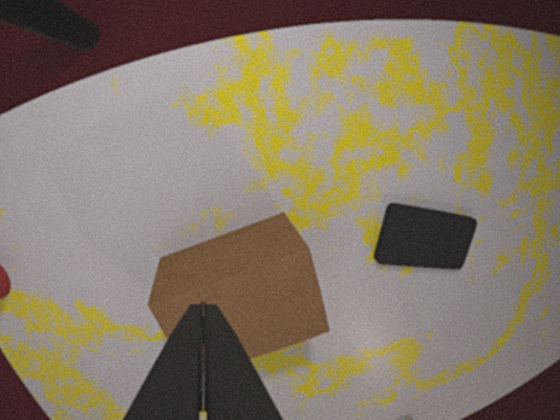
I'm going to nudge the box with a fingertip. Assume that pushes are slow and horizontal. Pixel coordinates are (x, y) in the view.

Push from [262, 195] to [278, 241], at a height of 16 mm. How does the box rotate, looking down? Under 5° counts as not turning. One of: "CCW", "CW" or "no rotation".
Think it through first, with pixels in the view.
In the view, it goes mostly down.
The center of mass is at [239, 292]. Projected to the push's height, it's at [236, 278].
The push's line passes right of the center of mass.
Pushing down, right of the center of mass, turns it clockwise.
Answer: CW
